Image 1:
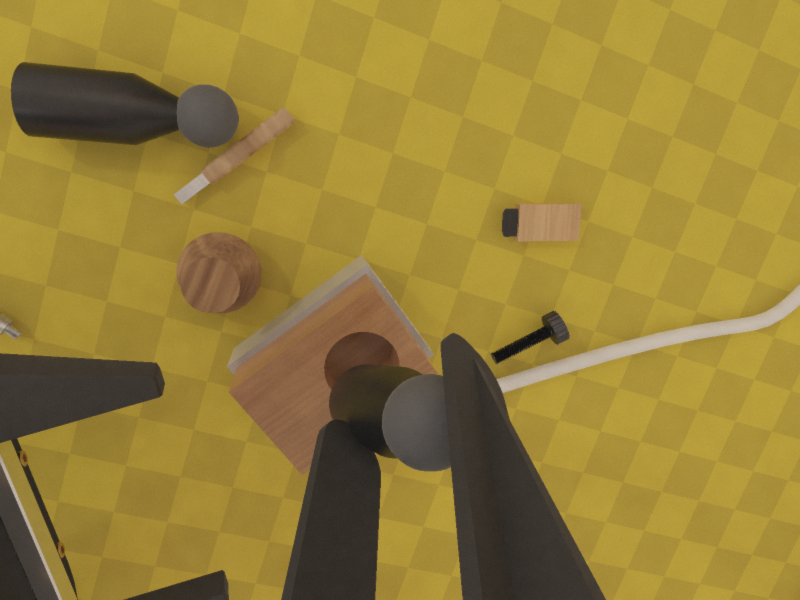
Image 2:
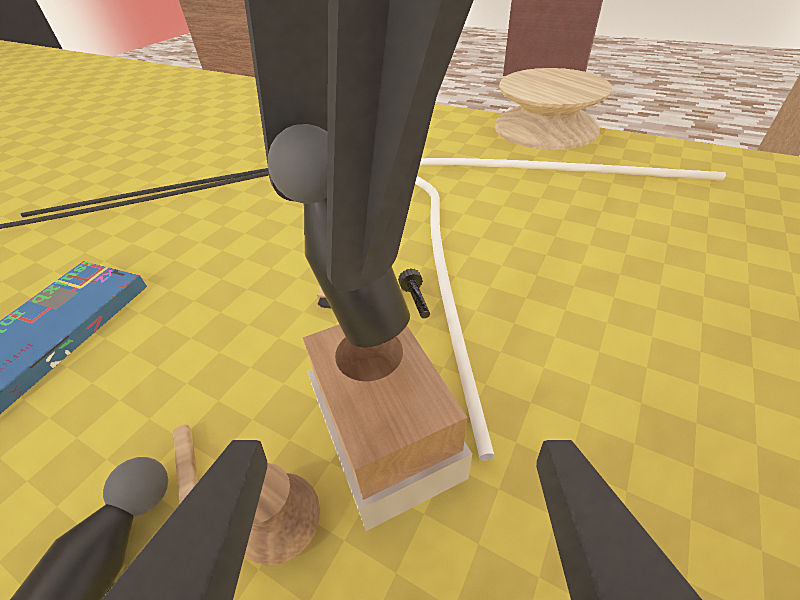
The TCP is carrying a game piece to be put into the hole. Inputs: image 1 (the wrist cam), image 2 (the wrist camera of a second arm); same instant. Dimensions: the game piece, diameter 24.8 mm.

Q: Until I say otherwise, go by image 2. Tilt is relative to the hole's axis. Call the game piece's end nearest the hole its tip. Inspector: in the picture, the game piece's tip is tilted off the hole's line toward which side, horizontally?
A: Right

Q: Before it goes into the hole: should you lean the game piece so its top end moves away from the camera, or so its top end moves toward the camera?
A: toward

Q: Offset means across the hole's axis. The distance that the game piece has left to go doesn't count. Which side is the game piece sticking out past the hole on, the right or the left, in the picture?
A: right

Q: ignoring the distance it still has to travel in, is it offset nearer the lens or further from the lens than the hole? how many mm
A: nearer the lens, 2.3 mm

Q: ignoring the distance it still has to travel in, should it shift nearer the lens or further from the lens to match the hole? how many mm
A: further from the lens, 2.3 mm
